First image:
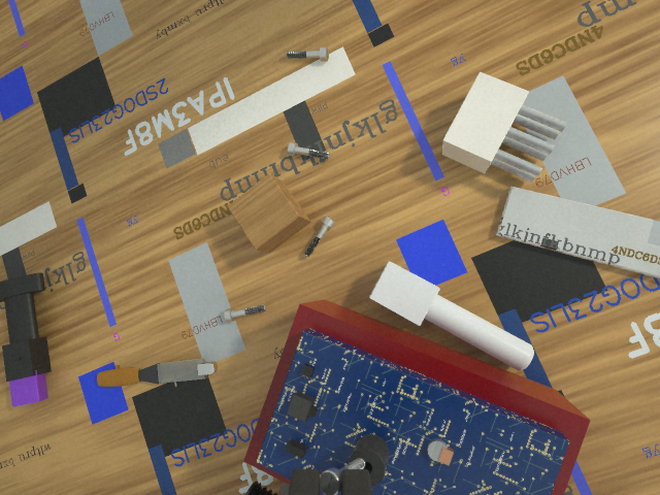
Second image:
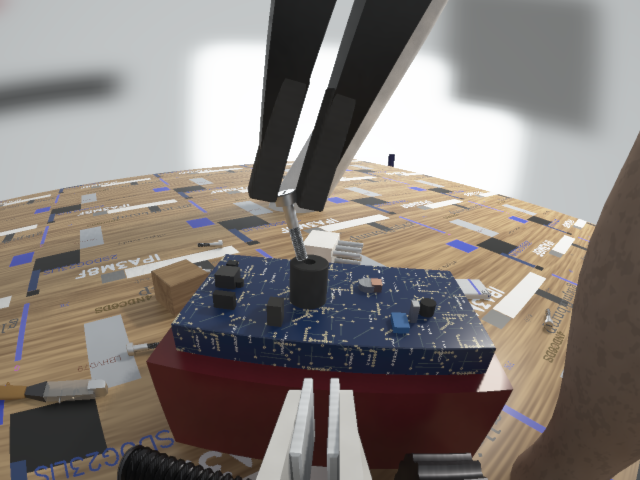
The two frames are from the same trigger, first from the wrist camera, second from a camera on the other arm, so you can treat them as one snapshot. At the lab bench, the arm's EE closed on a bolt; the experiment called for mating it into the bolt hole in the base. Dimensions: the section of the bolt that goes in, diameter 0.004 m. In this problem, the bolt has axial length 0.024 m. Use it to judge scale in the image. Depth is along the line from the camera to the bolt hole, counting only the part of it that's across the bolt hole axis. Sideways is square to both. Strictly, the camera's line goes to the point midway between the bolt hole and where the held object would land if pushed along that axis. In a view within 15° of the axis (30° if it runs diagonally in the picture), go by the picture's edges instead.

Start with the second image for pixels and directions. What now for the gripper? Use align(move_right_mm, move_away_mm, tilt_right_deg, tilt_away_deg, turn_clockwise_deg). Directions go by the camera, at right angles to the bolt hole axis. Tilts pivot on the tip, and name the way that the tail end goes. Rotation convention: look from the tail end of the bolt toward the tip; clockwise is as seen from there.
align(2.5, -0.9, 16, -1, 0)

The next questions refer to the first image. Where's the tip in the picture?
[360, 463]

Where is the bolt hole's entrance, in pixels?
[366, 467]

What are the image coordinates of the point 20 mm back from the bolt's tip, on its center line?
[334, 479]

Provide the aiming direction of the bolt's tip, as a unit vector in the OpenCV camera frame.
[0.47, 0.17, 0.87]

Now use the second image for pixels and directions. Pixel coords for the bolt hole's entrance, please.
[309, 261]

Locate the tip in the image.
[302, 258]

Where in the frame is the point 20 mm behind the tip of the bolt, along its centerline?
[287, 204]

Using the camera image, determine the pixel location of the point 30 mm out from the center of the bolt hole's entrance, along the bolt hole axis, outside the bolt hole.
[313, 176]

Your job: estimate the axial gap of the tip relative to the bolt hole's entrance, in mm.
0.7 mm

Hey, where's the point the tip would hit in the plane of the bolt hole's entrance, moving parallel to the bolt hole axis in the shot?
[302, 260]

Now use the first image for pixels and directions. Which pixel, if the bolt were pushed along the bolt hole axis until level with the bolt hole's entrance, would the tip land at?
[360, 462]
